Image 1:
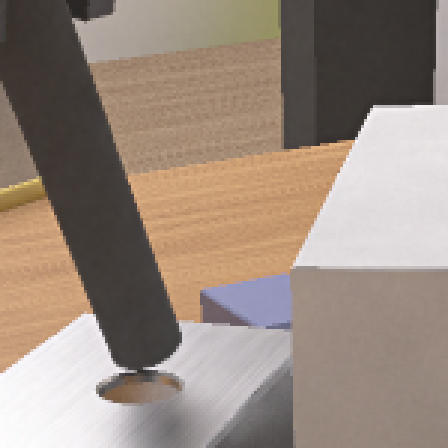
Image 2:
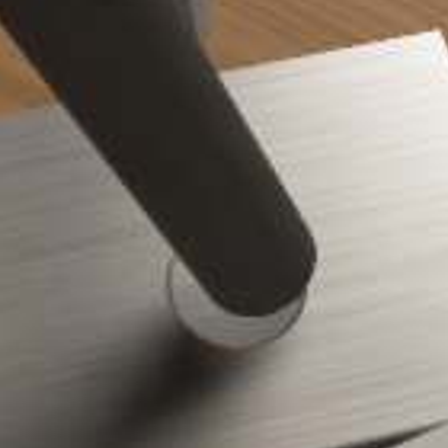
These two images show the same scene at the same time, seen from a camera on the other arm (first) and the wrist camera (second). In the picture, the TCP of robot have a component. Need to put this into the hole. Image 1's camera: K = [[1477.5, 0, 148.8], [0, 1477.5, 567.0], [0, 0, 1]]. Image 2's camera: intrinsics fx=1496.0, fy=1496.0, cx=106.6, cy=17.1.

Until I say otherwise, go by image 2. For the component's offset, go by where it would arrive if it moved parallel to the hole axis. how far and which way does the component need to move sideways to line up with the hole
2.5 mm left
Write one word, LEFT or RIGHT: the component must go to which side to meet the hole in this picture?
LEFT
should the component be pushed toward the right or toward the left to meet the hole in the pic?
toward the left
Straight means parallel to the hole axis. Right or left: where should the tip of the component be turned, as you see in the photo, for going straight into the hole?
left
